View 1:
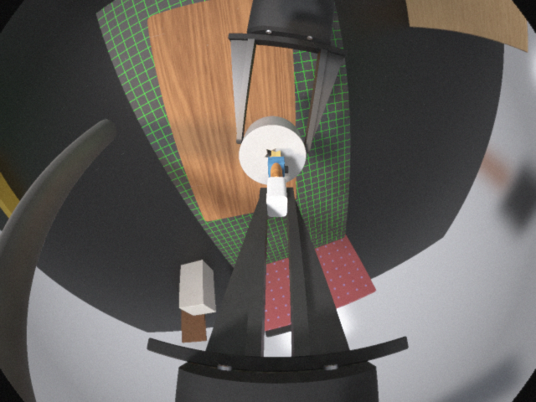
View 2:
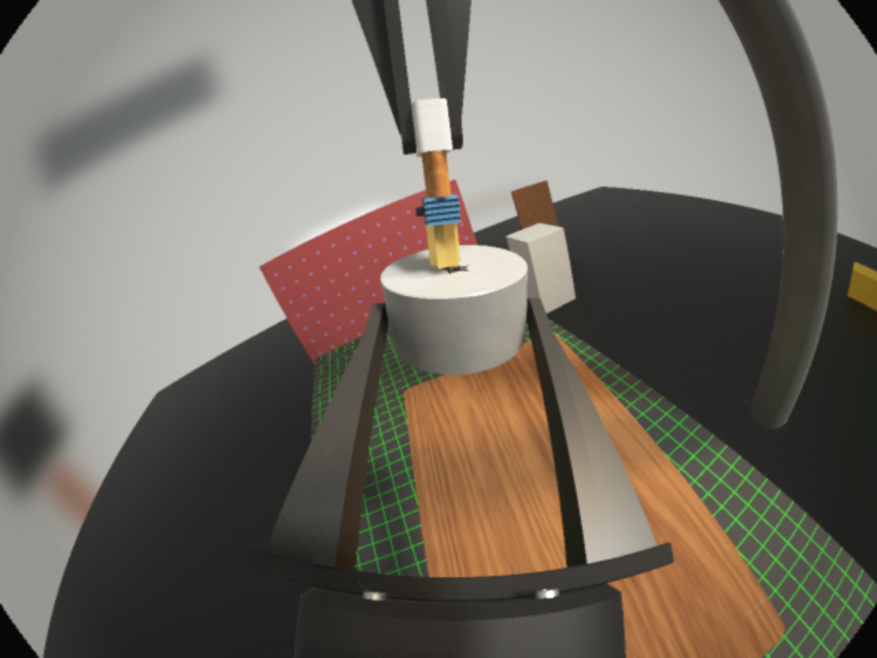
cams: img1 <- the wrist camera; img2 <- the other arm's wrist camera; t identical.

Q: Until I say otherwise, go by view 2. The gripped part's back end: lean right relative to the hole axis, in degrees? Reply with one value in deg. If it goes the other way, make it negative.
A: -1
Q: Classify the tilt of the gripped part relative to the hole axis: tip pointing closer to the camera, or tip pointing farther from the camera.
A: closer
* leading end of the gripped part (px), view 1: [275, 155]
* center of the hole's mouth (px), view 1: [271, 154]
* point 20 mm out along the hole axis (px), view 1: [271, 165]
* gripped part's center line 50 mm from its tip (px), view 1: [276, 194]
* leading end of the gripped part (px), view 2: [446, 264]
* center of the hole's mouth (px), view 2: [456, 267]
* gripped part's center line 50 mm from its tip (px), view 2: [431, 133]
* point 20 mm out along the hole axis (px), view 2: [451, 217]
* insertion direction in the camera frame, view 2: [0.10, 0.86, 0.51]
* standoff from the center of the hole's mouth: 2 mm
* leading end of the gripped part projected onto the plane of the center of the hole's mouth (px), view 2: [446, 269]
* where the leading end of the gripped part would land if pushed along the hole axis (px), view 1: [275, 154]
